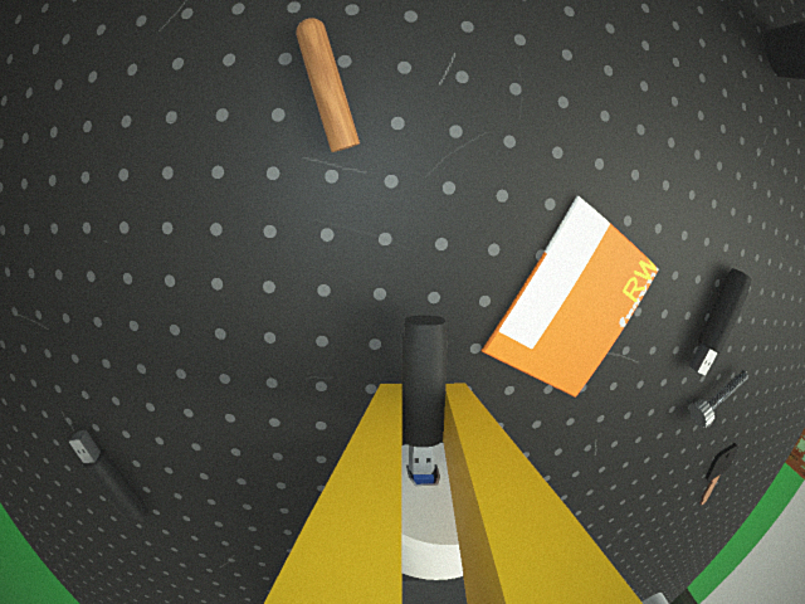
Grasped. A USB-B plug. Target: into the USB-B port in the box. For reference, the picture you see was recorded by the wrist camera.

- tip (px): [421, 467]
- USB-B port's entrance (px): [424, 475]
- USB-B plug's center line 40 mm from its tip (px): [424, 350]
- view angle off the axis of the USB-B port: 46°
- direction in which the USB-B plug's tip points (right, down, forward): [0.00, 0.98, 0.21]
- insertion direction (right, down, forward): [-0.11, 0.94, 0.32]
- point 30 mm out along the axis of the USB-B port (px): [439, 397]
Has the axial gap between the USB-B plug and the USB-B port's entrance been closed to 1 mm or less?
yes
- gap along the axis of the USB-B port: 1.0 mm
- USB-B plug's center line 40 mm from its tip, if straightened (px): [441, 358]
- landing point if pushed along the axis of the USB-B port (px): [421, 470]
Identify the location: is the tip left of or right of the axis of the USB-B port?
left
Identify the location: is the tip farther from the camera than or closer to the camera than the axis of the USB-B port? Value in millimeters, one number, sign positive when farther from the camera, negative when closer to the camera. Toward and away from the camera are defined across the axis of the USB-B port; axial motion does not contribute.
2.1
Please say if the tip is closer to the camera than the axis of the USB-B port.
no
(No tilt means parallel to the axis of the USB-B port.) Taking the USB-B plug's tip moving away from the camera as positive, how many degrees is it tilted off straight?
-6°
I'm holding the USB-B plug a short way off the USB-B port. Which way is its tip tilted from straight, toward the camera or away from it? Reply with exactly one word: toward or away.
toward
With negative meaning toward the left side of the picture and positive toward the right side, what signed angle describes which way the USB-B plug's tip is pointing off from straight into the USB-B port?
+7°
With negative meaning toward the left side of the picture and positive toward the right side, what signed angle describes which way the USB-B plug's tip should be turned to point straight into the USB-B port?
-7°
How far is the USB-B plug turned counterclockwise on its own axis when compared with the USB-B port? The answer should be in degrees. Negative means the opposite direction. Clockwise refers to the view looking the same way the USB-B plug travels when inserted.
-7
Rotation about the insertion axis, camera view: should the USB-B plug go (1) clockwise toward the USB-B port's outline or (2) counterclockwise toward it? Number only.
2
